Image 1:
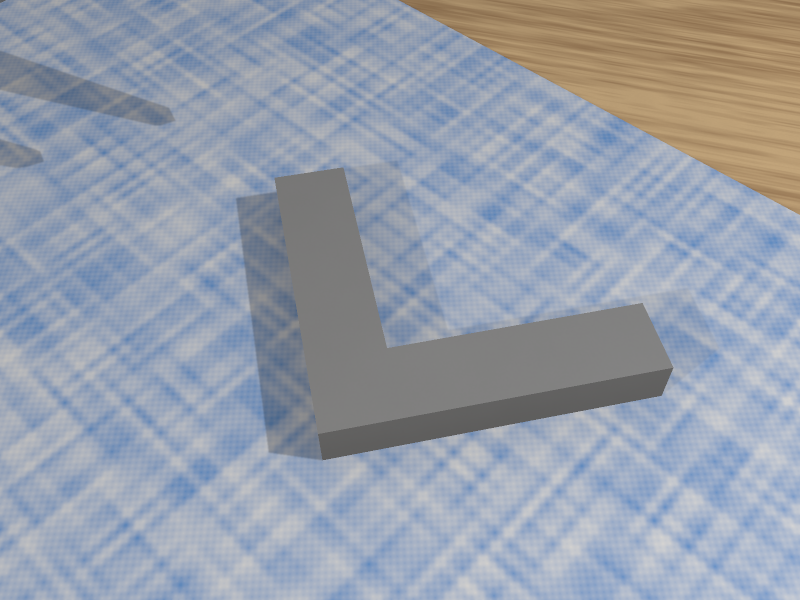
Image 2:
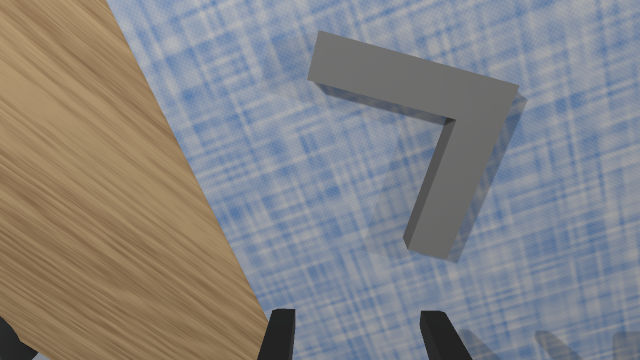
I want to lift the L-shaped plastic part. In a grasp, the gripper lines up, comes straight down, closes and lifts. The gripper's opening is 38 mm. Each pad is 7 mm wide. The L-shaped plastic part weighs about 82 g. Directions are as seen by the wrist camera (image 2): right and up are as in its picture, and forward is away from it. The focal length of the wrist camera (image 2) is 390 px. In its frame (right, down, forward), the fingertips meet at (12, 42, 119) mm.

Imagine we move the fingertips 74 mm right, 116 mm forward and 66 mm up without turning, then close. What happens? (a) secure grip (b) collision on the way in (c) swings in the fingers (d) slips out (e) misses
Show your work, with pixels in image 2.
Open fingertips: (430, 139) and (493, 140)
Their height above the table: 8 mm
Way in: clear.
The fingers overlap it by 9 mm from their tips.
Width at the pads: 28 mm
Once gripped, the pads press on it about 15° from head-on.
Weight: about 82 g
Center of mass: (426, 129), 24 mm horizontally from the middle of where it's gripped
The pads can hold that.
Answer: a
